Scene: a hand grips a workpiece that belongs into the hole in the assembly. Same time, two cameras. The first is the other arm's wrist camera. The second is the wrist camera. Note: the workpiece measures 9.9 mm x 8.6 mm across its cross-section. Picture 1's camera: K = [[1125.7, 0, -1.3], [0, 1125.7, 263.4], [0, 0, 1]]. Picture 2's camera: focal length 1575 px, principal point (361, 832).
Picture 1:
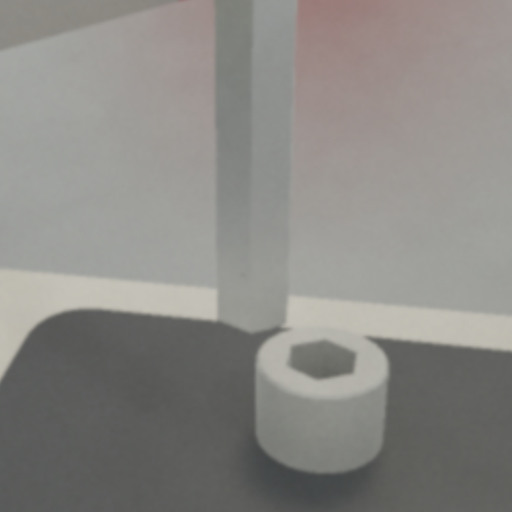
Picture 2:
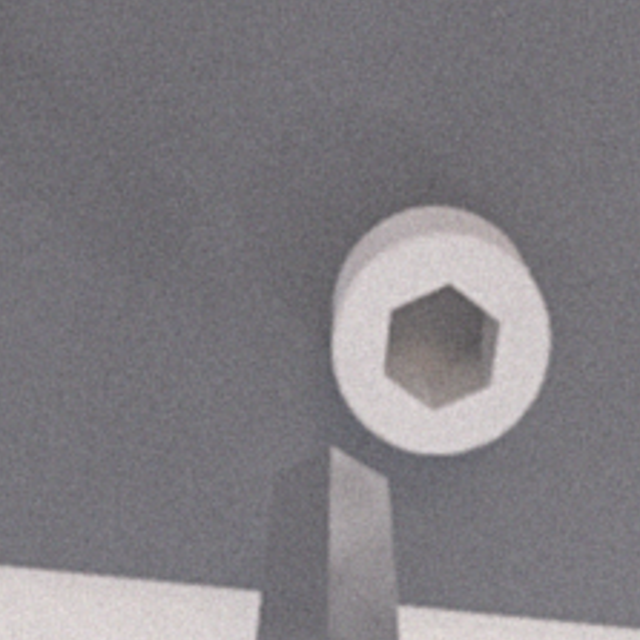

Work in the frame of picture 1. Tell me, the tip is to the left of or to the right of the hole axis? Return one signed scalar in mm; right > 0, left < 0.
-9.0
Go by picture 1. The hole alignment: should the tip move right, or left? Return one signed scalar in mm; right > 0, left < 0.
9.0
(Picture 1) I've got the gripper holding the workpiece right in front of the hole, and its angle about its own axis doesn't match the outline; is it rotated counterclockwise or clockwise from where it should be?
It's rotated 5° counterclockwise from where it should be.
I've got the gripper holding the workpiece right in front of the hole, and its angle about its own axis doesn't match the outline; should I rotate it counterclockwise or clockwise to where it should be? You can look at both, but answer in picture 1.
Rotate it 5° clockwise.
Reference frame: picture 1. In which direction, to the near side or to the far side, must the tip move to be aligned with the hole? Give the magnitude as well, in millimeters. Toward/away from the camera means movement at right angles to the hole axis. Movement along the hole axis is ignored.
8.9 mm to the far side
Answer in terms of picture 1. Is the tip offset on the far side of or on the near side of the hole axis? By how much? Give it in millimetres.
8.9 mm to the near side
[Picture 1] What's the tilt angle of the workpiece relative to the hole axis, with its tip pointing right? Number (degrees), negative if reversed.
0
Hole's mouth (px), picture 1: (321, 359)
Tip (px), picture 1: (252, 315)
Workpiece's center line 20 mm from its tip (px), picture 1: (254, 173)
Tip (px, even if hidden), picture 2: (330, 507)
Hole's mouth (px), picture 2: (441, 348)
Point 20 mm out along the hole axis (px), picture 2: (457, 418)
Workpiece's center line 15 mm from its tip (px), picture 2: (328, 579)
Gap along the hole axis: 12.4 mm
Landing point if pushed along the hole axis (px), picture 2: (331, 458)
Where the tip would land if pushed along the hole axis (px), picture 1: (252, 393)
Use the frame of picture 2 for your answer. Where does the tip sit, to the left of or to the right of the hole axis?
Left
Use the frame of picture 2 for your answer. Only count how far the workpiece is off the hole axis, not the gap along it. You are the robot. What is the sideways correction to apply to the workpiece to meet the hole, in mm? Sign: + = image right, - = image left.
+9.8 mm
